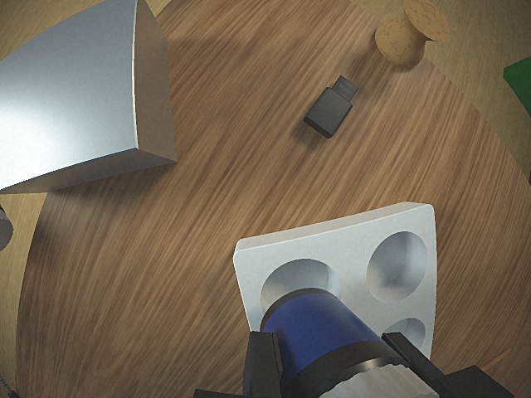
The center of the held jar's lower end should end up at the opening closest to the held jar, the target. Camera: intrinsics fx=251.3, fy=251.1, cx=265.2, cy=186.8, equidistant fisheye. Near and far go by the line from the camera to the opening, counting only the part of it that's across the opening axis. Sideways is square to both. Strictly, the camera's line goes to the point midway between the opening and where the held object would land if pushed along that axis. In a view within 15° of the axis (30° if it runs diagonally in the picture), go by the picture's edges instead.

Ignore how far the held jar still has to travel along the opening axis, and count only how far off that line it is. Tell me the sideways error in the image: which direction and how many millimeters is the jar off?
Left, 4 mm
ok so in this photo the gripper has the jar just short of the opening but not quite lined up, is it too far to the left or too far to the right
too far to the left
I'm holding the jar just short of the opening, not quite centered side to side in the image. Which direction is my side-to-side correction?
Rightward.
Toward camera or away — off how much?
4 mm away from the camera.
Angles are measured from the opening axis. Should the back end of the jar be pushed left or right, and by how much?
Left, 6°
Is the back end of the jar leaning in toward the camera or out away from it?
away
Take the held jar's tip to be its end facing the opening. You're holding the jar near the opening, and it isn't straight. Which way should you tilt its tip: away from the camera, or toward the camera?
away
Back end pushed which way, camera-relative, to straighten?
Toward the camera.
